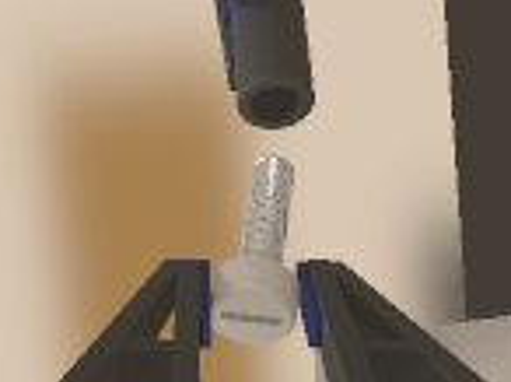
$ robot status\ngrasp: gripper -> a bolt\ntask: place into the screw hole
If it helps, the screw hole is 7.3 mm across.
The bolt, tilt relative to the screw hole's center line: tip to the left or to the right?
Right

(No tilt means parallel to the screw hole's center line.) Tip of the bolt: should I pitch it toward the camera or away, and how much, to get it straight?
Toward, 11°

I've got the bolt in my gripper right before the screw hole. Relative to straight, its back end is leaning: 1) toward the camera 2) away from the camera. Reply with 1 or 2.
1

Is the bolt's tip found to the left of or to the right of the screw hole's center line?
Left

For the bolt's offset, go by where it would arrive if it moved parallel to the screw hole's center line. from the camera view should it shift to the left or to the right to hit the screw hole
to the right

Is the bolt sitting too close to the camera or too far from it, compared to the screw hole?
Too far

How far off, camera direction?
7 mm too far from the camera.

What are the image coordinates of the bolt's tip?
[274, 170]

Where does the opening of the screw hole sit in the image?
[276, 105]

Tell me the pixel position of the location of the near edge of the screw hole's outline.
[274, 87]

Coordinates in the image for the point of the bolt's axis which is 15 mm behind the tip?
[263, 243]

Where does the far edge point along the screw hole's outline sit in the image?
[277, 122]

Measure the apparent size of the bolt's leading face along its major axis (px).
40

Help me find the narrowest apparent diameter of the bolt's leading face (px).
31

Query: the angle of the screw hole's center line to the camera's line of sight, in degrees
47

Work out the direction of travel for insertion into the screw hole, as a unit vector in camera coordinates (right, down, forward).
[-0.03, -0.84, 0.54]

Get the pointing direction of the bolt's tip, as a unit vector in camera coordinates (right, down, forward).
[0.15, -0.73, 0.66]

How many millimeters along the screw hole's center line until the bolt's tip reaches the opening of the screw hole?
6 mm

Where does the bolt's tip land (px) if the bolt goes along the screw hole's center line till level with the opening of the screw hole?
[271, 139]
